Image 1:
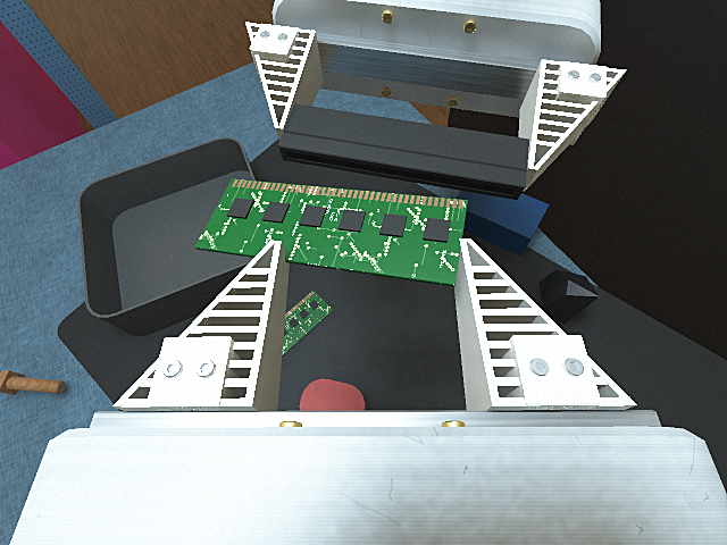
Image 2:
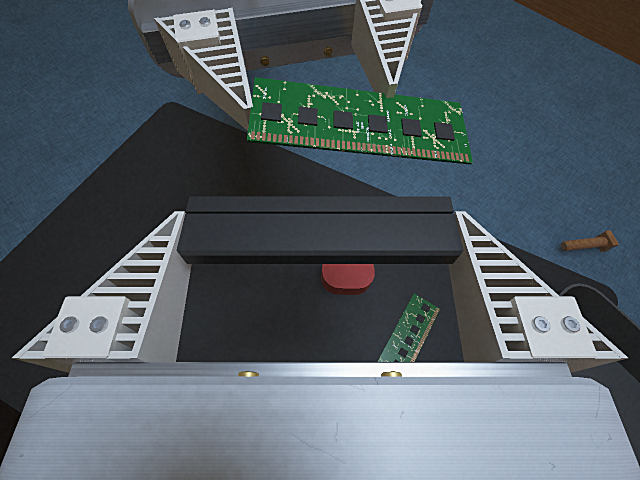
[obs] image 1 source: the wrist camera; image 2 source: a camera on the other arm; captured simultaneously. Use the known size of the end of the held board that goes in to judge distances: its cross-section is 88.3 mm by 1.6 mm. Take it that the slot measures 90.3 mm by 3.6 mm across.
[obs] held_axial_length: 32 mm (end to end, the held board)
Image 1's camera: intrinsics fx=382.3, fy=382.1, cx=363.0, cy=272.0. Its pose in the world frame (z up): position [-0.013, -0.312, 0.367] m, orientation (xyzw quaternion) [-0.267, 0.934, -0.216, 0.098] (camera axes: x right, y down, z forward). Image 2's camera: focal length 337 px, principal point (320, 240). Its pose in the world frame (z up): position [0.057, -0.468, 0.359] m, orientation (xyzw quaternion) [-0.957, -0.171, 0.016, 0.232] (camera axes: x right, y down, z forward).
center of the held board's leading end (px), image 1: (341, 189)
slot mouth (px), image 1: (396, 173)
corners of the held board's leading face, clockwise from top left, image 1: (237, 178), (461, 198), (460, 202), (238, 181)
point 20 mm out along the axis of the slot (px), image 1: (385, 216)
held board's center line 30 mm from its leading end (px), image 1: (315, 259)
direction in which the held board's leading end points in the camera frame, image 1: [0.24, -0.85, 0.47]
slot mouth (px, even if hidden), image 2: (320, 202)
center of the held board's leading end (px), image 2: (364, 152)
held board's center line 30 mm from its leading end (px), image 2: (361, 95)
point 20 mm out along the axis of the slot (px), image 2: (320, 163)
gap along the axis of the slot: 17.5 mm
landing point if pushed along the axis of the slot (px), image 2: (367, 188)
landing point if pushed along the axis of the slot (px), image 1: (352, 151)
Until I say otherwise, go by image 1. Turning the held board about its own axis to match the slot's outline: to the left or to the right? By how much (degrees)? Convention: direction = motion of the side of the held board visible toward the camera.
right, 7.9 degrees
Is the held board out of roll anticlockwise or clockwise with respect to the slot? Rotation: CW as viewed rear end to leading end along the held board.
anticlockwise
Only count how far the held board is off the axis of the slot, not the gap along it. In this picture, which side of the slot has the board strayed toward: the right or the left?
It has strayed toward the left.
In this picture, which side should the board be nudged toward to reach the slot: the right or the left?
It should be nudged toward the right.
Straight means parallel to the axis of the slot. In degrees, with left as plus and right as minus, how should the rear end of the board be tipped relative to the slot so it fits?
-1.7°
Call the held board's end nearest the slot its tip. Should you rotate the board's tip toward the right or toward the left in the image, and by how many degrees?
Toward the left, 1.7°
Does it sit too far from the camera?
No.
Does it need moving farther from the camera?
Yes.
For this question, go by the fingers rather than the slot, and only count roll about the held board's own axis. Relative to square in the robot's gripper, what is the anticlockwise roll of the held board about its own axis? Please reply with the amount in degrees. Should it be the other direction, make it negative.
7.3
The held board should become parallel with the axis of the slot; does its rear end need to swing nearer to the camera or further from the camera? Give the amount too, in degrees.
further, 5.6 degrees
